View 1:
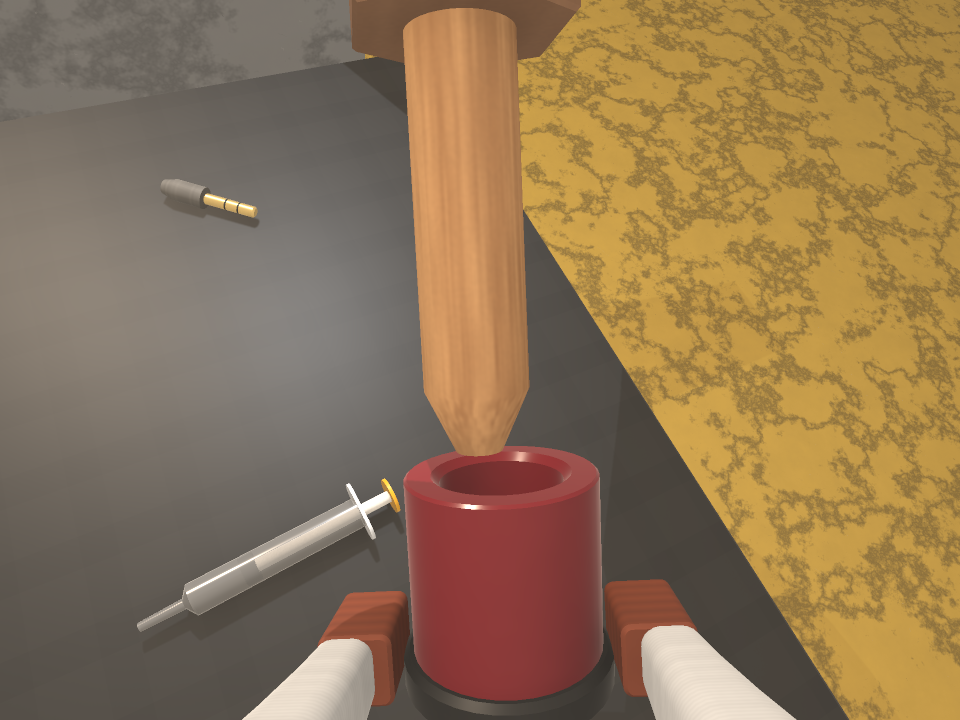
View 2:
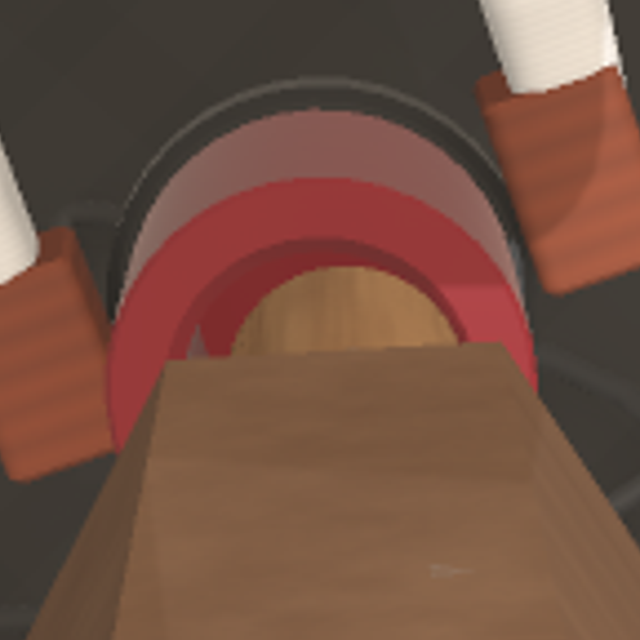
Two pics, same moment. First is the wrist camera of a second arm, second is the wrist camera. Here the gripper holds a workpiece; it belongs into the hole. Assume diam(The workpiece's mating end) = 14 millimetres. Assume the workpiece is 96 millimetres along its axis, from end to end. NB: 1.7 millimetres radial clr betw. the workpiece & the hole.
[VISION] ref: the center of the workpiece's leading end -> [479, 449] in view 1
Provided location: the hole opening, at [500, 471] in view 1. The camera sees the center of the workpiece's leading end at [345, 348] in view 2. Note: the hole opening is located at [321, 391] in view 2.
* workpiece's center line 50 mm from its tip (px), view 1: [460, 57]
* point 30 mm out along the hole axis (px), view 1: [491, 253]
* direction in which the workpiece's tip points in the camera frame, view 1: [0.05, 0.99, 0.13]
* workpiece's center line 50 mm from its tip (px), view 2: [350, 603]
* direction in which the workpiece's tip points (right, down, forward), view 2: [-0.01, -0.26, 0.97]
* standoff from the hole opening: 4.0 mm
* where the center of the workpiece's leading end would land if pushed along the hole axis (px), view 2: [344, 333]
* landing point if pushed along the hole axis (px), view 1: [481, 478]

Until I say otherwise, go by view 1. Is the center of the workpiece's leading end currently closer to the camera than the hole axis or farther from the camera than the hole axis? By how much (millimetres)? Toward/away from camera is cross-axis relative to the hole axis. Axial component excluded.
closer, 2.9 mm

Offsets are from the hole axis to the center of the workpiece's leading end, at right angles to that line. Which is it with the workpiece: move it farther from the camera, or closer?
Move it farther from the camera, 2.9 mm.

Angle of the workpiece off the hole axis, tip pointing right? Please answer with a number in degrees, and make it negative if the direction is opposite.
0

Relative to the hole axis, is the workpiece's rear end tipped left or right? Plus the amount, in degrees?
0°

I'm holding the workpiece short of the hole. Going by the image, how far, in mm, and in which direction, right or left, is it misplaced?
2.8 mm, left

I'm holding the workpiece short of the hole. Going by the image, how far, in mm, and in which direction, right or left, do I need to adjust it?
2.8 mm, right

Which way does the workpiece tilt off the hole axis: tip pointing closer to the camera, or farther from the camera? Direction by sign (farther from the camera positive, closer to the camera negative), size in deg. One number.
0
